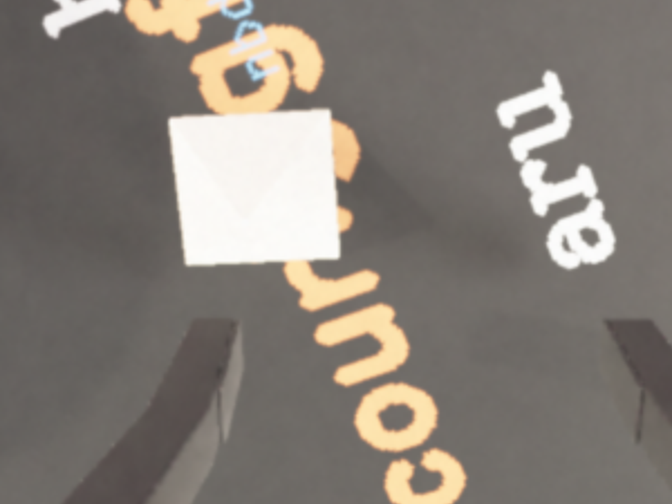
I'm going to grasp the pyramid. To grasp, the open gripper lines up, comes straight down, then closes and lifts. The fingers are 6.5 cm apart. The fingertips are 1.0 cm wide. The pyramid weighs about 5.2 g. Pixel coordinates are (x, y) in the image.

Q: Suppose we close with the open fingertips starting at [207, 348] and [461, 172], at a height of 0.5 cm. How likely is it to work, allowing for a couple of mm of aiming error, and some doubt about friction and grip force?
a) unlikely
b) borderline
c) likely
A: a
